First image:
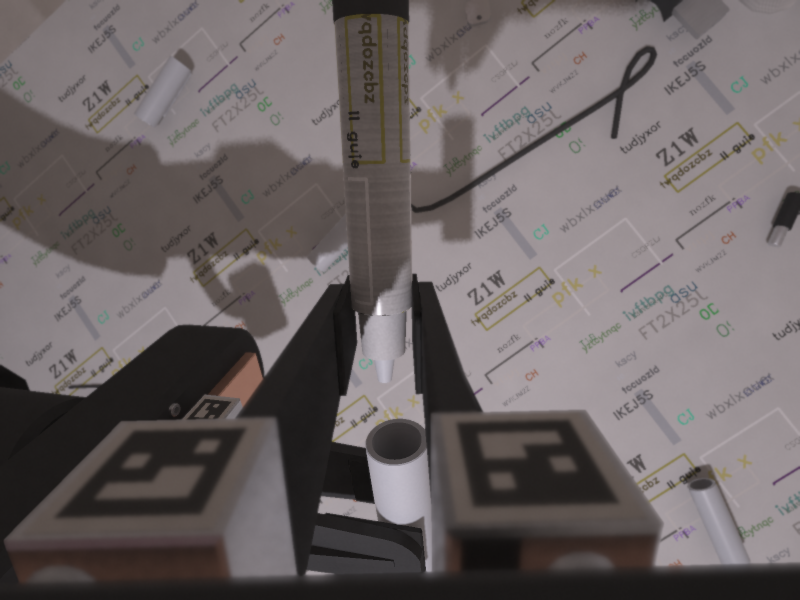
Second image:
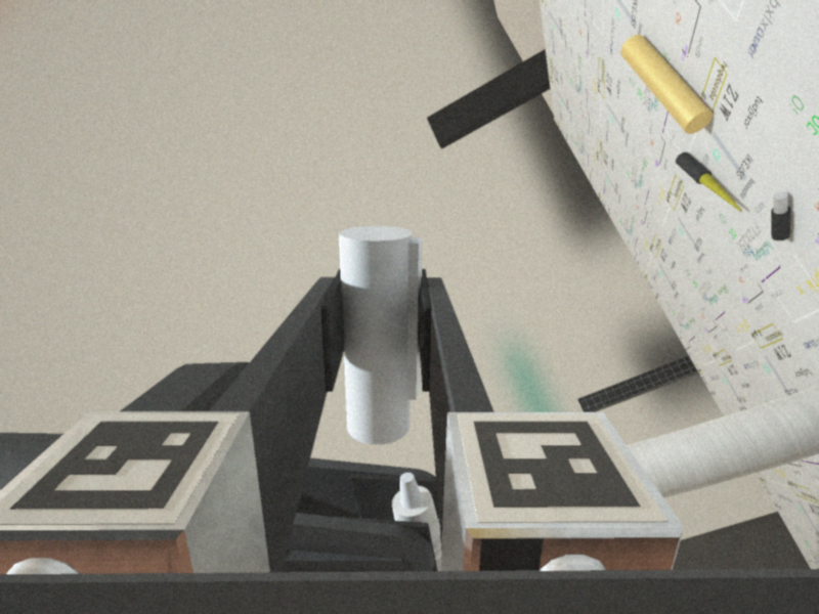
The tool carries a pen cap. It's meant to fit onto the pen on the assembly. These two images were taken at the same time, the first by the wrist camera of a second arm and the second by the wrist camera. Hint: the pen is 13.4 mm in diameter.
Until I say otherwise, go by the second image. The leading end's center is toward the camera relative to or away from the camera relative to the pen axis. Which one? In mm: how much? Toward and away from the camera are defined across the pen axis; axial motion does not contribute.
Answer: away, 5 mm
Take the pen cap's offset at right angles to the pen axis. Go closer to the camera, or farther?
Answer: Closer.
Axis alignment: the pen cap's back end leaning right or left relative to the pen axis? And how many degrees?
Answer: right, 11°
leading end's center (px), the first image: (396, 440)
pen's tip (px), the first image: (384, 379)
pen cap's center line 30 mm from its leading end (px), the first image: (405, 509)
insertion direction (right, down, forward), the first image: [-0.02, -0.95, -0.32]
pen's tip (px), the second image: (406, 477)
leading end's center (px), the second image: (378, 426)
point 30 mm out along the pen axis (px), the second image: (387, 391)
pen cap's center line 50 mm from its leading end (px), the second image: (376, 259)
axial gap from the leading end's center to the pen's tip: 16 mm
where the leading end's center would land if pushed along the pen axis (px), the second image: (389, 469)
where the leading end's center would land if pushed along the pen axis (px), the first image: (395, 390)
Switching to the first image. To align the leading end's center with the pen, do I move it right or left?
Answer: left
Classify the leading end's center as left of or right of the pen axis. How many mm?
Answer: right, 3 mm
